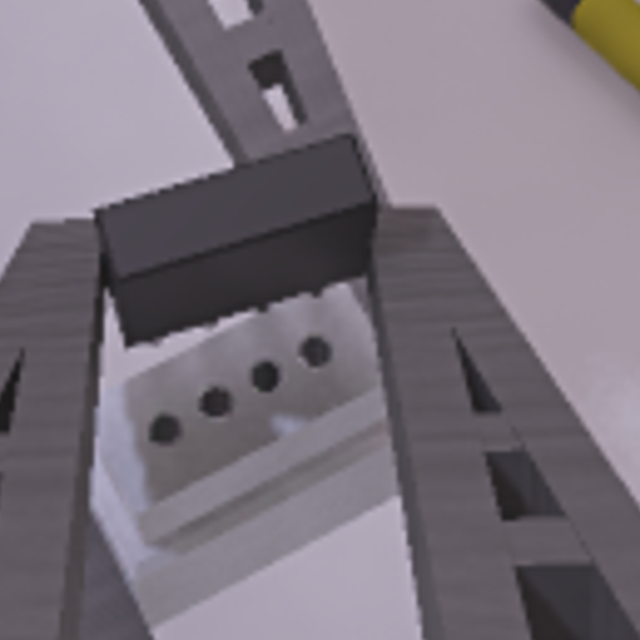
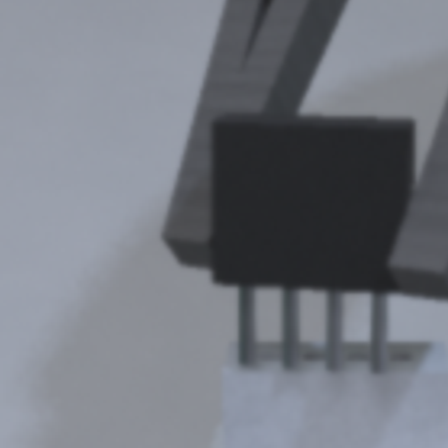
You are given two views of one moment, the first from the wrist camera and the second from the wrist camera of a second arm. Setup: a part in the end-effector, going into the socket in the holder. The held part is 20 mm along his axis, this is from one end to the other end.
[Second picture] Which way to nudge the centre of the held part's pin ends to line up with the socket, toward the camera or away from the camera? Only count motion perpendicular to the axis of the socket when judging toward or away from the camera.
away

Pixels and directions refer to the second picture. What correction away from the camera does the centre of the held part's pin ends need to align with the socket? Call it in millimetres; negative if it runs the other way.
4.4

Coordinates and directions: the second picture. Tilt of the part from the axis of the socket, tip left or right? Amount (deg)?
1 degree left

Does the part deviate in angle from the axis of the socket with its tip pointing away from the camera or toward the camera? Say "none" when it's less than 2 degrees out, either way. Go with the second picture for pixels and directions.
toward

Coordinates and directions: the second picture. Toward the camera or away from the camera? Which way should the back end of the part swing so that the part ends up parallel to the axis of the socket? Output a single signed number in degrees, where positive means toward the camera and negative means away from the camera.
3

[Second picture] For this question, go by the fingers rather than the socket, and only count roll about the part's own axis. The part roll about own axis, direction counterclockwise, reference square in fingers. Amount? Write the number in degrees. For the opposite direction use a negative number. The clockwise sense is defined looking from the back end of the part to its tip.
15

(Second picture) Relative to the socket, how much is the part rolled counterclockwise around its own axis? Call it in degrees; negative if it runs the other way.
-10

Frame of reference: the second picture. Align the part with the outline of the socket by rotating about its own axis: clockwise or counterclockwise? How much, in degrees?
10 degrees counterclockwise
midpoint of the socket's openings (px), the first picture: (241, 389)
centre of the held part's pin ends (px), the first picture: (235, 311)
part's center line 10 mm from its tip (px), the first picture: (235, 261)
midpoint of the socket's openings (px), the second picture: (336, 356)
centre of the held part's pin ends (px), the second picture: (311, 367)
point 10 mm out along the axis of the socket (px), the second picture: (336, 238)
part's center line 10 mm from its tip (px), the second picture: (313, 243)
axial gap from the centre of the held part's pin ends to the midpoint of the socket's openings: 0.6 mm
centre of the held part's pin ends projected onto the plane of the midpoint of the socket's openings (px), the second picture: (311, 375)
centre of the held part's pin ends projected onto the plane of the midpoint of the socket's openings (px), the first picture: (235, 314)

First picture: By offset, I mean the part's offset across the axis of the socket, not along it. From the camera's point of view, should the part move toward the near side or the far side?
Toward the near side.

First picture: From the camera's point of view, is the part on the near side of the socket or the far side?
The far side.
